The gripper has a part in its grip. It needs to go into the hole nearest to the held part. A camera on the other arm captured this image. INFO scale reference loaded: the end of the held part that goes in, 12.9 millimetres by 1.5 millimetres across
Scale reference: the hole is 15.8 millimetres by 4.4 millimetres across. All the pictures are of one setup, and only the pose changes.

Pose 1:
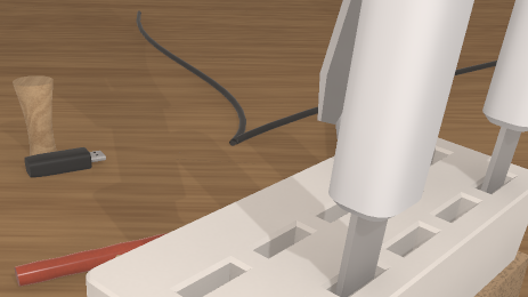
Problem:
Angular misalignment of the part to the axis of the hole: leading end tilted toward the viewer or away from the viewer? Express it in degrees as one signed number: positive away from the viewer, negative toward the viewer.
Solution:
-18
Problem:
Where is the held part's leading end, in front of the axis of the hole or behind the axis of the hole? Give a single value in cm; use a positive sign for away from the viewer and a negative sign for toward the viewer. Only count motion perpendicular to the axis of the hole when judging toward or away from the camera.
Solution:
-0.34

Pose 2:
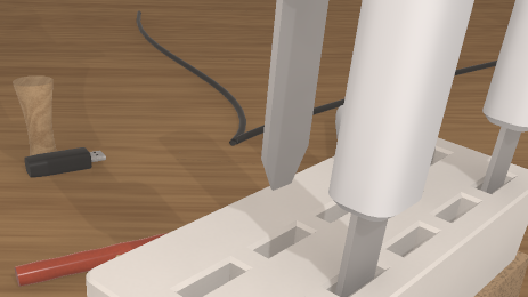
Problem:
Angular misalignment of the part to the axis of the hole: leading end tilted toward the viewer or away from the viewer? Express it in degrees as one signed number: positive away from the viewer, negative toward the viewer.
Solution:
1
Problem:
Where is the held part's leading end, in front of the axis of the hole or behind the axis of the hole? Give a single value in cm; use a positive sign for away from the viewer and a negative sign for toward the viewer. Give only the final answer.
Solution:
0.41
